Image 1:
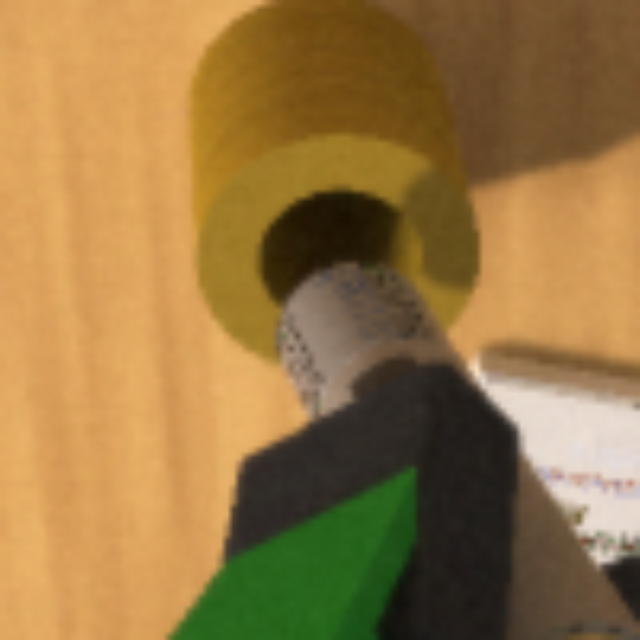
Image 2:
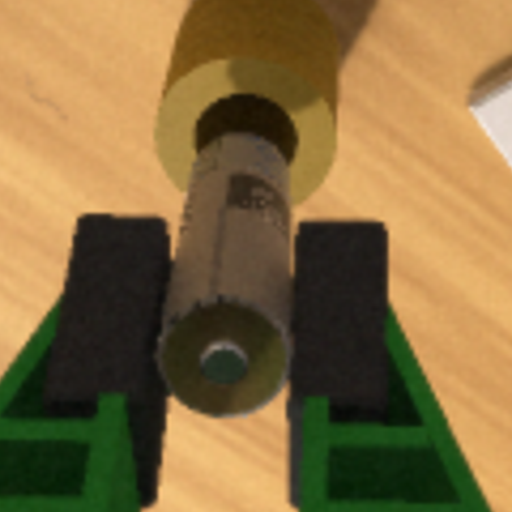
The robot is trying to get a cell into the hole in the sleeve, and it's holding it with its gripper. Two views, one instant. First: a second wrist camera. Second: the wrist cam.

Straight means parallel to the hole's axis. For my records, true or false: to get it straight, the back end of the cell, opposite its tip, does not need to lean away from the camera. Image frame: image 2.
False
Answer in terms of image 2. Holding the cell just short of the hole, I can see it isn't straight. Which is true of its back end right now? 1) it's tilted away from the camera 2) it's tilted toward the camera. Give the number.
2
